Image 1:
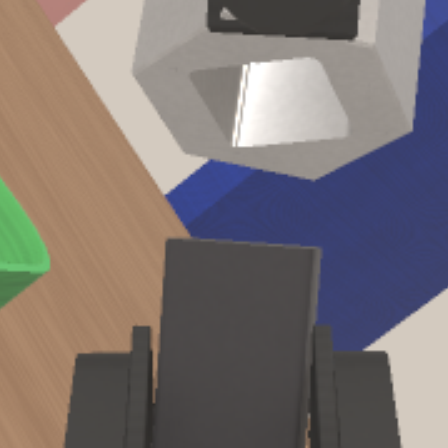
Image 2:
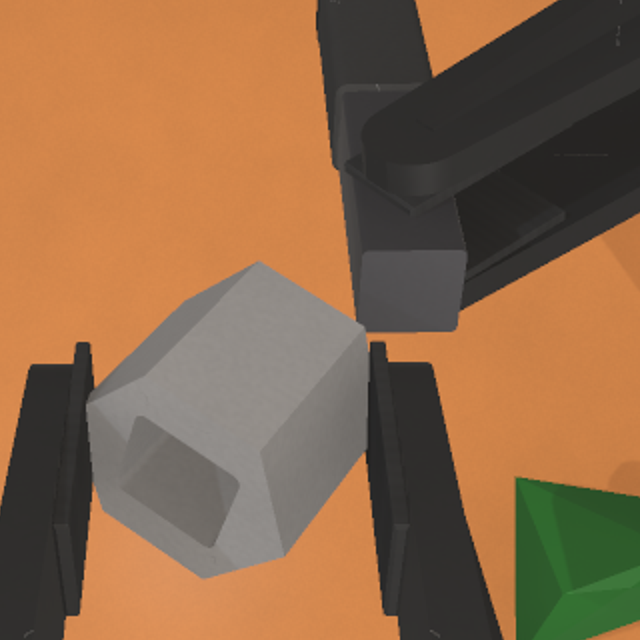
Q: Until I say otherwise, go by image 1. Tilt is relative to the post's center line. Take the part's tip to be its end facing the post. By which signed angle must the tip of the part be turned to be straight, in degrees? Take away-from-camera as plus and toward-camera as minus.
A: +31°

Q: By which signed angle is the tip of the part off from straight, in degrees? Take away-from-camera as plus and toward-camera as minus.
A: -31°

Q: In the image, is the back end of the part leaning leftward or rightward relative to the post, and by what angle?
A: Rightward, 3°

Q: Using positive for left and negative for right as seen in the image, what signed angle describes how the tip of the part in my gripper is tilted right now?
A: 3°

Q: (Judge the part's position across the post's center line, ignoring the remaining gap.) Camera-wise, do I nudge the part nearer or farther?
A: nearer

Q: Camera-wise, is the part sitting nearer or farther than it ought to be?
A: farther

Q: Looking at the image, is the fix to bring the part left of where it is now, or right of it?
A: The fix is to bring it left.

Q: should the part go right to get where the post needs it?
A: no
